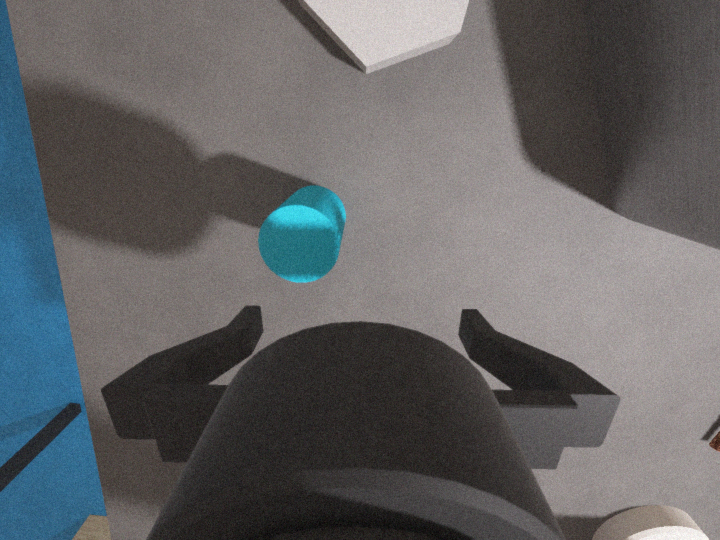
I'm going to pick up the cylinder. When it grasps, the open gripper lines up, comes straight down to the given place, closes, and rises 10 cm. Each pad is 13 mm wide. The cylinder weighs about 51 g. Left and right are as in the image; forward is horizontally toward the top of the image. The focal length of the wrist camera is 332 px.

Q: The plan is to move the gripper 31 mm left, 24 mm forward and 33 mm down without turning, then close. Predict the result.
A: It's held firmly, and lifts cleanly.

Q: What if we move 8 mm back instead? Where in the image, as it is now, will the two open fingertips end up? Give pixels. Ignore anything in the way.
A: [264, 337] and [457, 340]

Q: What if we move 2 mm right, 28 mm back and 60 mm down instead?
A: [298, 307] and [431, 309]

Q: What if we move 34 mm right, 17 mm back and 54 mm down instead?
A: [351, 296] and [491, 298]

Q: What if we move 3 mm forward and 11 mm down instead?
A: [268, 300] and [453, 303]

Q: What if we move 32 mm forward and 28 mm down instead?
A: [271, 224] and [451, 227]

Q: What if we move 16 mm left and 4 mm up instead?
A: [219, 324] and [423, 328]

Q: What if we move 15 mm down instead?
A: [271, 302] and [451, 305]
